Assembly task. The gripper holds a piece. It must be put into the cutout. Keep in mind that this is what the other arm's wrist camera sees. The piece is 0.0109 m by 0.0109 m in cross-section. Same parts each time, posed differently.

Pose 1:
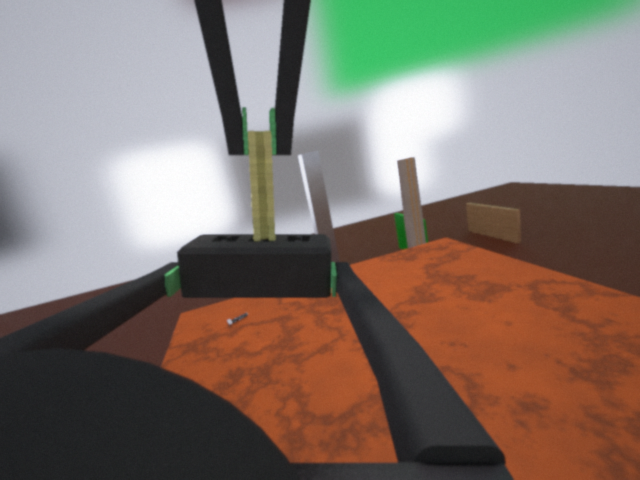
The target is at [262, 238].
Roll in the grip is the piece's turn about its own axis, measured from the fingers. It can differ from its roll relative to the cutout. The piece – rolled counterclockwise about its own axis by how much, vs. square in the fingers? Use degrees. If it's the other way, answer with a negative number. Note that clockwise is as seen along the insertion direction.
0
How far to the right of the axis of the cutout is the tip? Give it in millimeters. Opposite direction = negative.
1.1
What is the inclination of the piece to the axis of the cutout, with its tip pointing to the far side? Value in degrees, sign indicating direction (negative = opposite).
0

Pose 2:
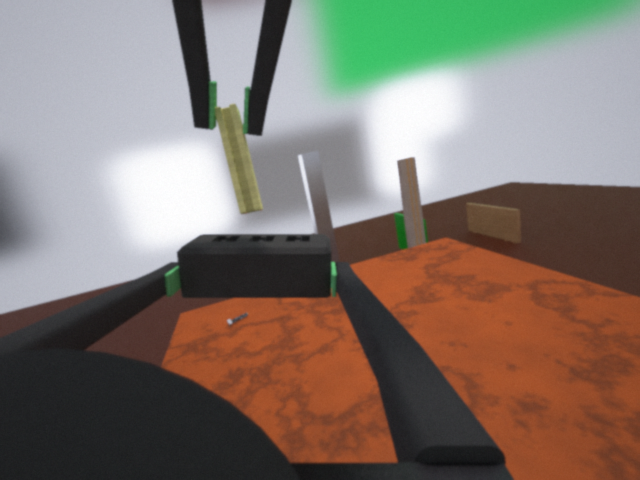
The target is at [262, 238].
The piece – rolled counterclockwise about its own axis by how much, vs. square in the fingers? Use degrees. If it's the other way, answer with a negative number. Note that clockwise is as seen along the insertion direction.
-7
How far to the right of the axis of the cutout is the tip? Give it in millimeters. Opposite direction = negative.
-4.6
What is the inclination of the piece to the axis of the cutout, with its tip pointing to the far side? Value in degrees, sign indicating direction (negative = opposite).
-11

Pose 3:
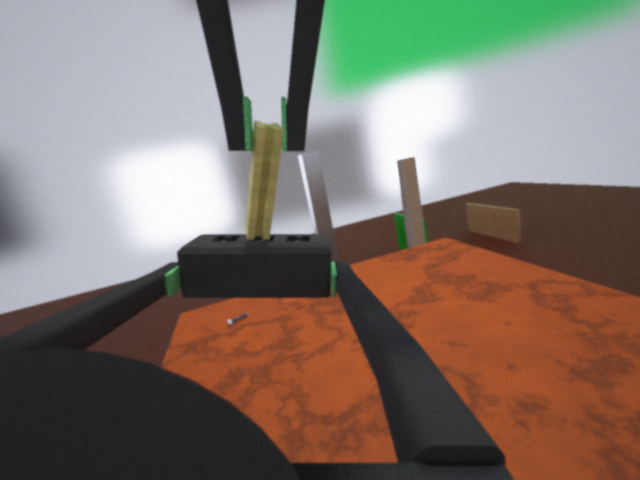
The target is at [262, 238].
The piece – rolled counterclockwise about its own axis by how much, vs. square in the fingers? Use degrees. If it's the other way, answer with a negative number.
14
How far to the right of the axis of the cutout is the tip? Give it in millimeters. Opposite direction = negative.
-2.6
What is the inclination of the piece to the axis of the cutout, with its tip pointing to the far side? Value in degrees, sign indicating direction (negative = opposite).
17

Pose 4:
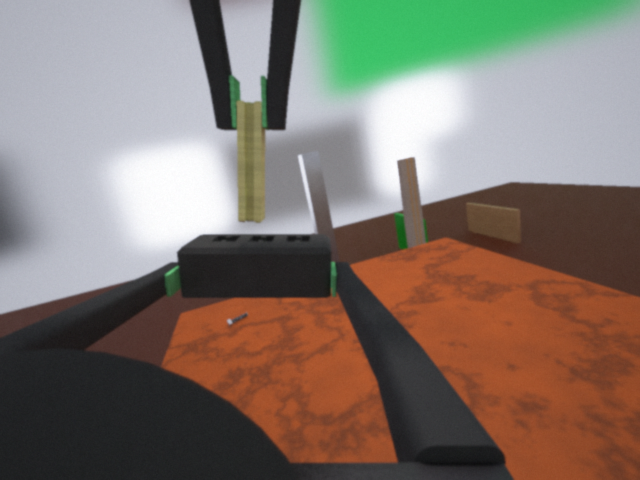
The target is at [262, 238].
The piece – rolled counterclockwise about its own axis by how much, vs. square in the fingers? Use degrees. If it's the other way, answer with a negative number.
0
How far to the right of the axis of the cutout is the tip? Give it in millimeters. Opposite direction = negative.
-4.7
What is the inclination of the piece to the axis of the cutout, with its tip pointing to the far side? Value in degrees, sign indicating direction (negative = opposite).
-2

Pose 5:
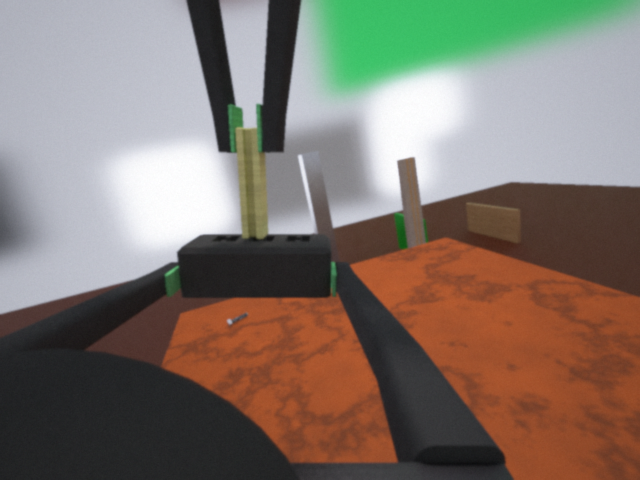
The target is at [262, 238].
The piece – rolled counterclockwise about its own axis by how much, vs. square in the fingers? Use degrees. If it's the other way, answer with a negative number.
8
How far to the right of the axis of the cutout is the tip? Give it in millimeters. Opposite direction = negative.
-3.3
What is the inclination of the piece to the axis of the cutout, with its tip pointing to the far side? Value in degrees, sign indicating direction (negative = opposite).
0
